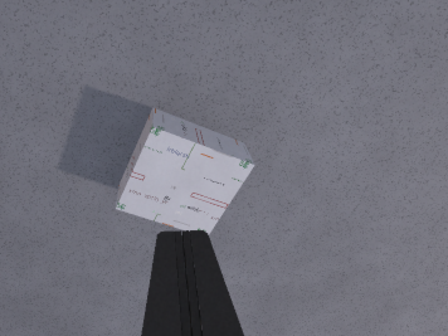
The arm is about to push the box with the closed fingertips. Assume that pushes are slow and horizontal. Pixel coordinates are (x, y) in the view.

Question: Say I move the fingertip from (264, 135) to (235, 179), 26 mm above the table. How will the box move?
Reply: It slides, and turns clockwise by about 20° (seen from above).
